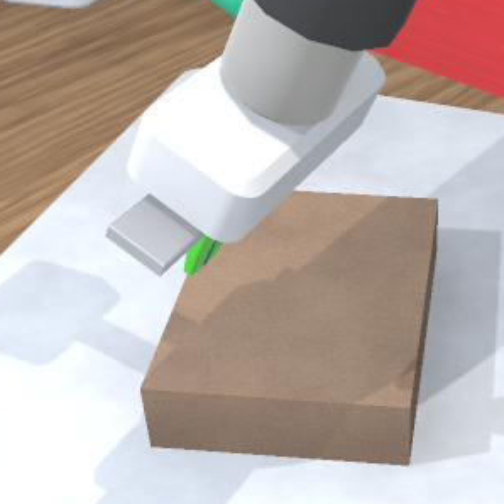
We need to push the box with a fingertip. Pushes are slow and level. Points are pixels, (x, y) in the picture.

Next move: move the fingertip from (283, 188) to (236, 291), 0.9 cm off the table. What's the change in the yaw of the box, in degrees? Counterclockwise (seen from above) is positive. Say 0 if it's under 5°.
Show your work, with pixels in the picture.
In the picture, it goes mostly down.
The center of mass is at (307, 312). Projected to the push's height, it's at (307, 325).
The push's line passes left of the center of mass.
Pushing down, left of the center of mass, turns it counterclockwise.
Answer: 21
